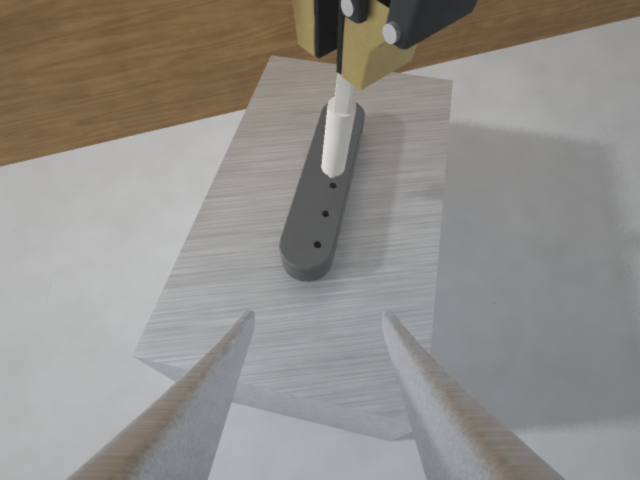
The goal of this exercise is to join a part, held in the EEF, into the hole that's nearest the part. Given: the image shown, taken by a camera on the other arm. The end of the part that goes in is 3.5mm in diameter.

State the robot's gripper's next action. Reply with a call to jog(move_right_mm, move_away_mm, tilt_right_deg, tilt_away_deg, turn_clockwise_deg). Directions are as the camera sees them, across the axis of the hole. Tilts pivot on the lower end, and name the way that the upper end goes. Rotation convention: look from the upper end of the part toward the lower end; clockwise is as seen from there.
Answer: jog(0.9, 0.7, -4, 4, 0)
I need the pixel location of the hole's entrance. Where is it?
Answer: (333, 185)
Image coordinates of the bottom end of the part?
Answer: (331, 175)
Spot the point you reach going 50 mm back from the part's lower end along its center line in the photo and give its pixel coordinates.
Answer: (343, 96)
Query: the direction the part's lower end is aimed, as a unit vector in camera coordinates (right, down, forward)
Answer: [-0.06, 0.44, 0.90]
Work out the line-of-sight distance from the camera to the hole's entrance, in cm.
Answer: 20.0 cm
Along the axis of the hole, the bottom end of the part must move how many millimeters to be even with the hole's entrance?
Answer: 8.6 mm
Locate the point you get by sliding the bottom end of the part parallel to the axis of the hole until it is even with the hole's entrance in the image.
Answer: (331, 186)
